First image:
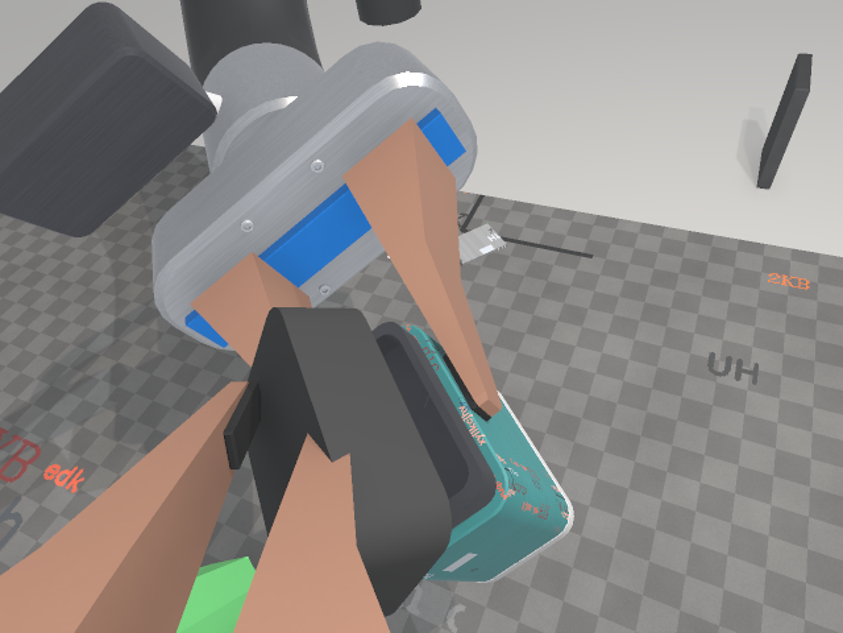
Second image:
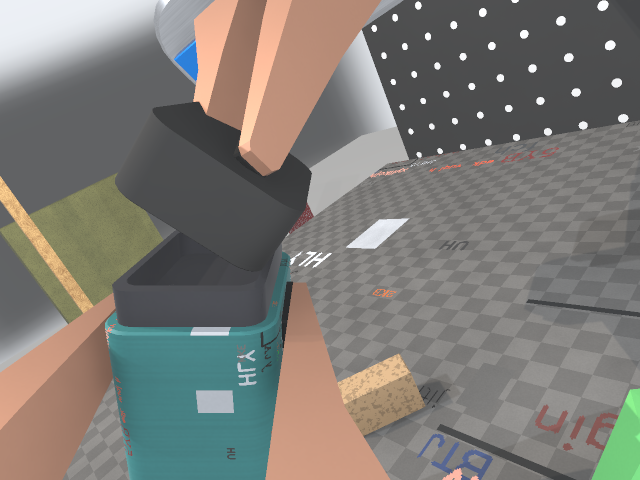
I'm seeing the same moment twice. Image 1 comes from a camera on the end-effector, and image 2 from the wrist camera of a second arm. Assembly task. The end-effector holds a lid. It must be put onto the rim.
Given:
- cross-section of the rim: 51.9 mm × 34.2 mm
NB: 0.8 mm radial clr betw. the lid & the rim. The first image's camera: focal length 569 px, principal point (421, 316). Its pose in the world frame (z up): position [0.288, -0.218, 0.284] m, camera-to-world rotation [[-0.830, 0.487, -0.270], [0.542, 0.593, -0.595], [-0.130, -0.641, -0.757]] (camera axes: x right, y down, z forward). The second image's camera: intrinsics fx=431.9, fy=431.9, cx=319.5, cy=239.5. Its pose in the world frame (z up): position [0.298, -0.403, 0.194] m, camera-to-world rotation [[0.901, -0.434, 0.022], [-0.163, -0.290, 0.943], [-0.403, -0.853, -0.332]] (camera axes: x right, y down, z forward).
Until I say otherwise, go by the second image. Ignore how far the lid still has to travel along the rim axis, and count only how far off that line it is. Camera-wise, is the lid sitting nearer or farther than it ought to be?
farther
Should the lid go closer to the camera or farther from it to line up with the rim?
Closer
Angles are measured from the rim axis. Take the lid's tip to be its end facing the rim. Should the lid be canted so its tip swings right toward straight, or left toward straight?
Right
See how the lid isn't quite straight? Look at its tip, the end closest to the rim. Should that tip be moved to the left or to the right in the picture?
Right
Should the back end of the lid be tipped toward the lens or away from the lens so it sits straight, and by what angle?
Away from the lens, 13.2°
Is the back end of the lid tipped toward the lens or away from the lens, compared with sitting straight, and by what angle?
Toward the lens, 13.2°
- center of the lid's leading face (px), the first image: (368, 452)
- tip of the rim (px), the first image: (380, 432)
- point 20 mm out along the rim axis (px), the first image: (332, 411)
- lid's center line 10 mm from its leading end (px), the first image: (324, 458)
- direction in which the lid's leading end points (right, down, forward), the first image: [0.84, 0.01, 0.54]
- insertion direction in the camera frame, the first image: [0.46, 0.39, 0.80]
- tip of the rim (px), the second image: (211, 252)
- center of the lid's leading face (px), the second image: (214, 201)
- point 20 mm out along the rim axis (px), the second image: (206, 179)
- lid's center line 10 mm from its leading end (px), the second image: (232, 172)
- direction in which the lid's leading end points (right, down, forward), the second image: [-0.57, 0.77, 0.29]
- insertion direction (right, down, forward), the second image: [0.00, 0.96, 0.29]
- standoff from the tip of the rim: 12 mm
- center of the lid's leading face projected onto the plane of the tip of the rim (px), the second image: (217, 242)
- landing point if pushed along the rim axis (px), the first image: (396, 462)
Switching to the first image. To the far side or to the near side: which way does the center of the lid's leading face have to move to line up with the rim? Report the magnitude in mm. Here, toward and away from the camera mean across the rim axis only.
7 mm to the far side
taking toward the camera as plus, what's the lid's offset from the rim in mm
+7 mm
